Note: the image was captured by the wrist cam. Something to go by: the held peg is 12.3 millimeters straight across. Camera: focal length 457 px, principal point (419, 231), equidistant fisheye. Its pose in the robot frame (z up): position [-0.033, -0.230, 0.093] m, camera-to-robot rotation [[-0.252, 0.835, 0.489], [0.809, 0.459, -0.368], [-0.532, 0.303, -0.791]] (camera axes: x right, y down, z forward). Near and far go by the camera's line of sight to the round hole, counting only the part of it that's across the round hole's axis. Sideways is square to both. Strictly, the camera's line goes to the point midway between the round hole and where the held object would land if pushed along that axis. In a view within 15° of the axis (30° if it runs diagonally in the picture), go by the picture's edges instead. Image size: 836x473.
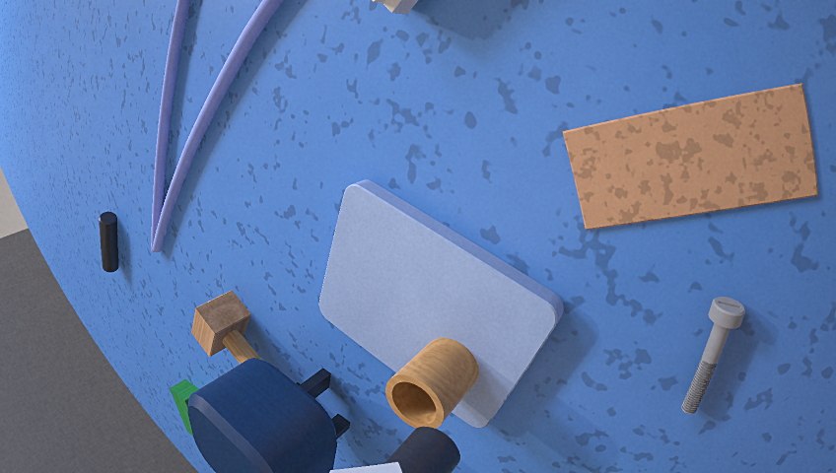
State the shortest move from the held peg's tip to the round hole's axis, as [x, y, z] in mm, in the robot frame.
[2.3, -11.1, 0.0]
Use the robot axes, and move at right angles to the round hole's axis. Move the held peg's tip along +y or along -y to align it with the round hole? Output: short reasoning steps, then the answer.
Move right ≈ -10.5 mm, along [0.18, 0.98, 0.00]
Move farther from the camera ≈ 4.2 mm, along [0.98, -0.18, 0.00]
y: -10.5 × 0.98 + 4.2 × -0.18 = -11.0 mm
So: -y
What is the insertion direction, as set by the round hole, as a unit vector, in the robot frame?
[0.00, 0.00, -1.00]
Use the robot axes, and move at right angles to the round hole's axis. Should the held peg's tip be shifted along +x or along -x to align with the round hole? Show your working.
Move right ≈ -10.5 mm, along [0.18, 0.98, 0.00]
Move farther from the camera ≈ 4.2 mm, along [0.98, -0.18, 0.00]
x: -10.5 × 0.18 + 4.2 × 0.98 = 2.2 mm
So: +x
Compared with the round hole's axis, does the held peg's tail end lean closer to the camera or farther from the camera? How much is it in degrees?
farther, 2°
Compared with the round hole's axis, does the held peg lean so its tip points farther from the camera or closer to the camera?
closer
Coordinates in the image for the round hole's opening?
(413, 403)
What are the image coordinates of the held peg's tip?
(437, 445)
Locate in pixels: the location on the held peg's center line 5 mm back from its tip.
(425, 460)
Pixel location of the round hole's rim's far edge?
(404, 415)
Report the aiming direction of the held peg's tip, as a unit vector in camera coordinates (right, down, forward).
[0.54, -0.34, 0.77]
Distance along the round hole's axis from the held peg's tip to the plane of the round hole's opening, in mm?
8.0 mm
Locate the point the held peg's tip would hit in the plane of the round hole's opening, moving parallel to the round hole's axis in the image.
(455, 423)
